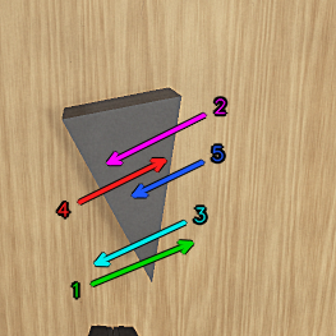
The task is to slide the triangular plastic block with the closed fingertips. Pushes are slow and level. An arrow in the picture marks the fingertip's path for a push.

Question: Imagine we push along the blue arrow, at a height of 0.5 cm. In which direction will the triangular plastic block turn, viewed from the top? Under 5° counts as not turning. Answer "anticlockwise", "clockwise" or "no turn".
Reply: clockwise
